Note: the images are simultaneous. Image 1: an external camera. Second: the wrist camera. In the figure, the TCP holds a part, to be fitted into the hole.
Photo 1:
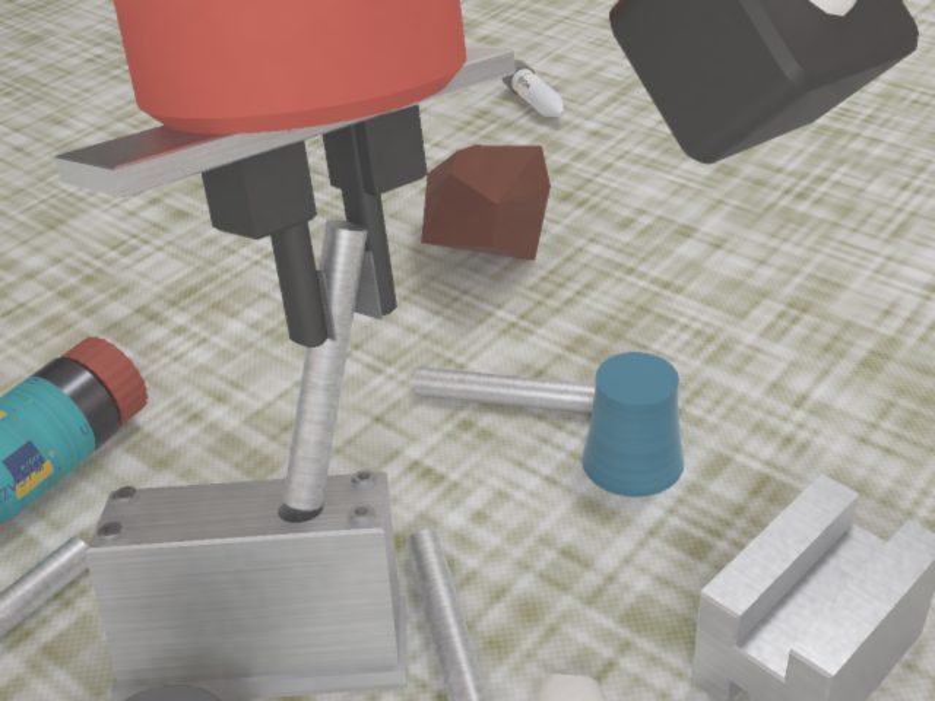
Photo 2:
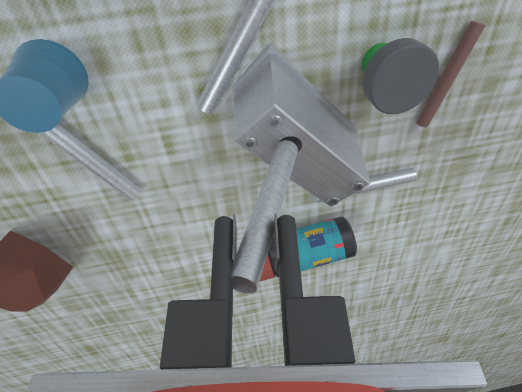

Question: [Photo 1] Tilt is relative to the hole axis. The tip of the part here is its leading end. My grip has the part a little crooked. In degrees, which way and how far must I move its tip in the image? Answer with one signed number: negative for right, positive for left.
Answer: -16°

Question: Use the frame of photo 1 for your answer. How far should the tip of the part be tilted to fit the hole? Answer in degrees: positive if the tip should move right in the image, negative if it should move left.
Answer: +16°

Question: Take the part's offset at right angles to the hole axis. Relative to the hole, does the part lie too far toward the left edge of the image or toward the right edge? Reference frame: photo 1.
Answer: It lies too far toward the right edge.

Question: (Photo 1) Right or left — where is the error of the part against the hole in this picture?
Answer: Right

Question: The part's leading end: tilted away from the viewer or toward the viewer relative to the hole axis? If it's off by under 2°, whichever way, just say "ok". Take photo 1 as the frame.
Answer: Toward

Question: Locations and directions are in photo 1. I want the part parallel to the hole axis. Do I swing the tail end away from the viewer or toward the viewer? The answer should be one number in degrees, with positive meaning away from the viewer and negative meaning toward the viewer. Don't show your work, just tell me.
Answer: -6

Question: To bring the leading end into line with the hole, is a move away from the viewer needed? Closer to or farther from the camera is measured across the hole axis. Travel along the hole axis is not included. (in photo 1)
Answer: No

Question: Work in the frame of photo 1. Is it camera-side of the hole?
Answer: No.
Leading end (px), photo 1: x=302, y=501
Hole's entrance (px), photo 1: x=300, y=509
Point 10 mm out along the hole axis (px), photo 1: x=295, y=476
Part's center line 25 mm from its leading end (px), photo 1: x=317, y=410
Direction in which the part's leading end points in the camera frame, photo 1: [-0.19, 0.94, 0.30]
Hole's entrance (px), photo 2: x=289, y=146
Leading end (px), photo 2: x=287, y=149
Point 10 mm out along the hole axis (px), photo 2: x=291, y=160
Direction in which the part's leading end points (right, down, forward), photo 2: [0.25, -0.69, 0.68]
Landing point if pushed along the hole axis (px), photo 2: x=286, y=146
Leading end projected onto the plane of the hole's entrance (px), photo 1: x=303, y=506
